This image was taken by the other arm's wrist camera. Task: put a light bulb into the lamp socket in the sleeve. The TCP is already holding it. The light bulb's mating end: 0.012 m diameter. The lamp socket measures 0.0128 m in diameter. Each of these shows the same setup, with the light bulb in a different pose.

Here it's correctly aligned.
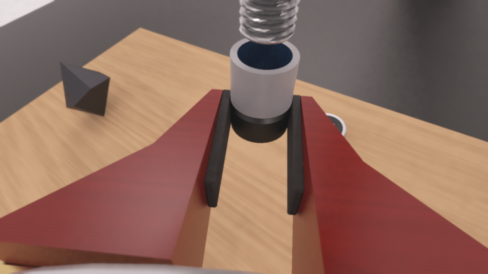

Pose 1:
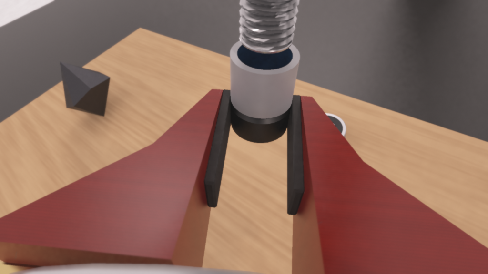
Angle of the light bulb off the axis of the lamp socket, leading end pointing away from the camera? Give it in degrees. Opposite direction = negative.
0
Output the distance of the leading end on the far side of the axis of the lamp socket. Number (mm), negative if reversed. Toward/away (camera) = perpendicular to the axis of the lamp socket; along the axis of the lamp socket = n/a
0.0
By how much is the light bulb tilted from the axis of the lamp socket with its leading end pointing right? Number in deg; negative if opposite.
0
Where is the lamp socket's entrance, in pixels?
(264, 53)
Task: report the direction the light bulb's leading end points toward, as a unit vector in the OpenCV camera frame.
[-0.02, 0.67, 0.74]

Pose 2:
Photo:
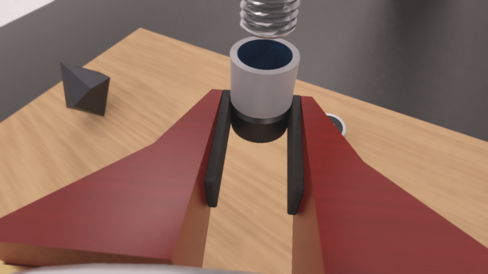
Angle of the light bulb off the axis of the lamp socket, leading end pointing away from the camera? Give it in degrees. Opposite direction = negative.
0
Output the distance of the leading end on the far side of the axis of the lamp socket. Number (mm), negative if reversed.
-0.1
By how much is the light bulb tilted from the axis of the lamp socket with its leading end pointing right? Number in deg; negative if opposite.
0
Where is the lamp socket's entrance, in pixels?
(264, 53)
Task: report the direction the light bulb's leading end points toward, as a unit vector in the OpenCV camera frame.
[-0.02, 0.67, 0.74]

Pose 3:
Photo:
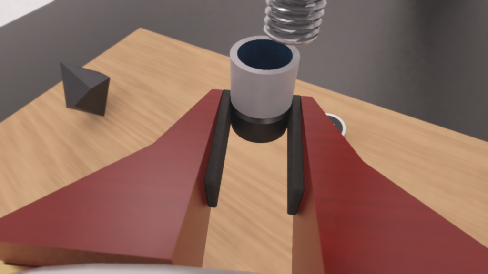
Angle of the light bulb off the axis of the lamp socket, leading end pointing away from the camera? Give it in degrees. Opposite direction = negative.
-2
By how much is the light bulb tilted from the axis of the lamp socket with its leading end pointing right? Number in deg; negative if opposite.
-1
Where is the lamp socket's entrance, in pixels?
(264, 53)
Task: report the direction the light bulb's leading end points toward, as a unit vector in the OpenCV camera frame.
[-0.05, 0.70, 0.71]

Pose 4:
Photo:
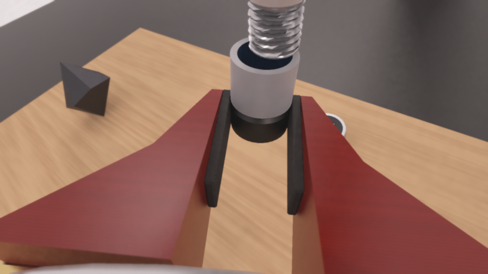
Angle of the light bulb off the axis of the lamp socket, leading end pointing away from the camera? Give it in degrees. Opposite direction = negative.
+1
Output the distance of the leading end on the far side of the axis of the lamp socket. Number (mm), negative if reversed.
+2.7
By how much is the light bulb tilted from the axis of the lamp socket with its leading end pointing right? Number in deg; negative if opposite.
+3
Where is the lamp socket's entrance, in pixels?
(264, 53)
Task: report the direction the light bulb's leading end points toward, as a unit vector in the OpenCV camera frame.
[0.04, 0.66, 0.75]

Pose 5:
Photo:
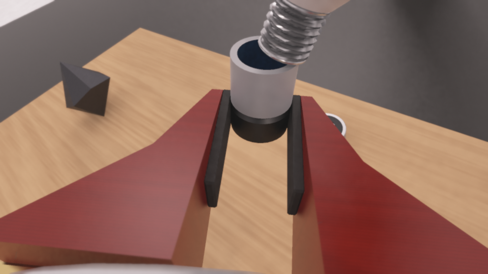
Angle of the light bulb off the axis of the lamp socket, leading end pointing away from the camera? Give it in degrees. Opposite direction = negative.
-3
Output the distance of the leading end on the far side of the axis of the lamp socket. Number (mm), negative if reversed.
-0.6
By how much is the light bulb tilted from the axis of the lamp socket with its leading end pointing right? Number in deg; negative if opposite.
-15
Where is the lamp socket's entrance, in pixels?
(264, 53)
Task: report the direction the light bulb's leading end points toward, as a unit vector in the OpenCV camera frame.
[-0.28, 0.66, 0.70]

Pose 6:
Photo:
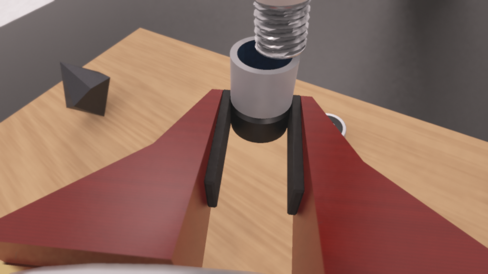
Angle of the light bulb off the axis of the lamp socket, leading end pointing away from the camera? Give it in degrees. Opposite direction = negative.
0
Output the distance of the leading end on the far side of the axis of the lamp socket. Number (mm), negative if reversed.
+2.6
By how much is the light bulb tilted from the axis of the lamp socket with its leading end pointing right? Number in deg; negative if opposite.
+5
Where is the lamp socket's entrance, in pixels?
(264, 53)
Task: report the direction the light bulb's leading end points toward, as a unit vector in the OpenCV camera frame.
[0.06, 0.68, 0.73]

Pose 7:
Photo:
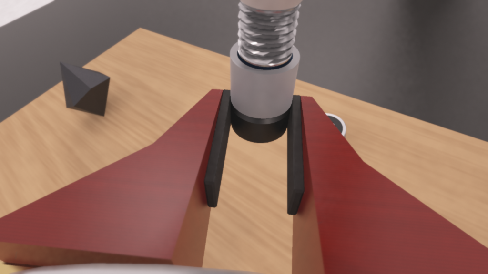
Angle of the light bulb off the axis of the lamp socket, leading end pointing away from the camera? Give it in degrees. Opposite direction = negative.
0
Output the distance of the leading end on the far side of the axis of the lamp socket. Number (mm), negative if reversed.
-3.0
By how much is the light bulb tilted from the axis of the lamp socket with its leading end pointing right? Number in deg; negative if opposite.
0
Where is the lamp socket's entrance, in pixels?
(264, 53)
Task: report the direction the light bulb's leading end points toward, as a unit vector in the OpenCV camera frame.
[-0.02, 0.67, 0.74]
